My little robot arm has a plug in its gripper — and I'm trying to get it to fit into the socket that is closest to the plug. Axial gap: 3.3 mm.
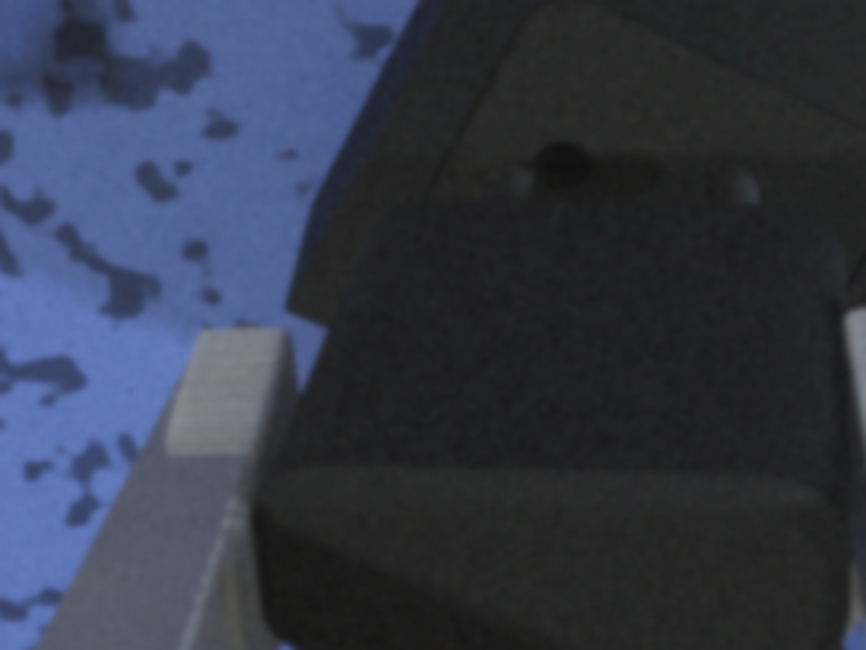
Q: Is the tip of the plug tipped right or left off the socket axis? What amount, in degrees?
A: Right, 6°
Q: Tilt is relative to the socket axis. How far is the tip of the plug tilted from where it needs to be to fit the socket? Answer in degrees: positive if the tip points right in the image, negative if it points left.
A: +6°
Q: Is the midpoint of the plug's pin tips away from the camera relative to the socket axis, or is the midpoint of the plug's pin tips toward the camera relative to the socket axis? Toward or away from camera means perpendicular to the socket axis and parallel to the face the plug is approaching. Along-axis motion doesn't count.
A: Toward
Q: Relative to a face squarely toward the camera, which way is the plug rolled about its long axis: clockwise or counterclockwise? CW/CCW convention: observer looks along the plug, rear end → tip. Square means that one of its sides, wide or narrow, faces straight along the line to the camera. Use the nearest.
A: Counterclockwise
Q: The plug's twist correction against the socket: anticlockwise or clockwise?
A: The twist correction is clockwise.
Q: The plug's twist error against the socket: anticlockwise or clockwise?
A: The twist error is anticlockwise.
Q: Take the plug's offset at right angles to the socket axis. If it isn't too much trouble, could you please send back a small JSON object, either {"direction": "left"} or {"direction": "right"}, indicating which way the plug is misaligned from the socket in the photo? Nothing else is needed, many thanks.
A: {"direction": "left"}
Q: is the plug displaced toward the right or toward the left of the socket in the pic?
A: toward the left
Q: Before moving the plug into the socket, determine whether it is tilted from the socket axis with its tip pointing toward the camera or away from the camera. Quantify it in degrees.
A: Away, 1°
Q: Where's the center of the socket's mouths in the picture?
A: [658, 209]
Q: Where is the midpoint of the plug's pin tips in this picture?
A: [623, 187]
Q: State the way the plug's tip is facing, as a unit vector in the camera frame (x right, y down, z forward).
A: [0.08, -0.38, 0.92]
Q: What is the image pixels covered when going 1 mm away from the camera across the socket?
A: 10.0
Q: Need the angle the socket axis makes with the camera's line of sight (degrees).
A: 28°
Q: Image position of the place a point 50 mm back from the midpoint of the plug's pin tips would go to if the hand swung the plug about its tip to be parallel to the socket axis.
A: [632, 551]
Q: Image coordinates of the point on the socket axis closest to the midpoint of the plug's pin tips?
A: [659, 227]
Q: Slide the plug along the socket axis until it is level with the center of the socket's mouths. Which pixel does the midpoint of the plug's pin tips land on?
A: [622, 170]
